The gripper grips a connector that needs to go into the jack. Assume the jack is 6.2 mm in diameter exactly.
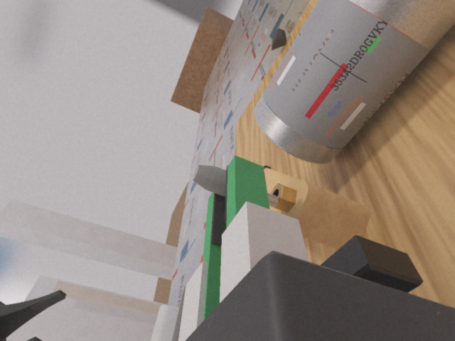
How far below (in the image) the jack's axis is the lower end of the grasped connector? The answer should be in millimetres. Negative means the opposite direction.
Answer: 3.1
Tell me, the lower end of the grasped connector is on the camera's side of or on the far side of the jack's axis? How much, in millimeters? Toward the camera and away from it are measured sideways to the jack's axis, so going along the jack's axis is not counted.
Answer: camera's side, 4.2 mm
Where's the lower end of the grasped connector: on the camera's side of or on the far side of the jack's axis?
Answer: camera's side
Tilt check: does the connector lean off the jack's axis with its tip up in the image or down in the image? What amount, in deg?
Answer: 0.0 deg
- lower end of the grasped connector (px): (276,202)
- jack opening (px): (275,194)
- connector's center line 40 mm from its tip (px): (197,173)
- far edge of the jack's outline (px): (272,194)
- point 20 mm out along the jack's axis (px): (238,181)
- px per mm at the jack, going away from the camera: 0.9
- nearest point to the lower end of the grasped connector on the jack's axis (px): (275,194)
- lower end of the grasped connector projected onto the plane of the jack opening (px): (276,202)
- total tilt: 0.0 deg
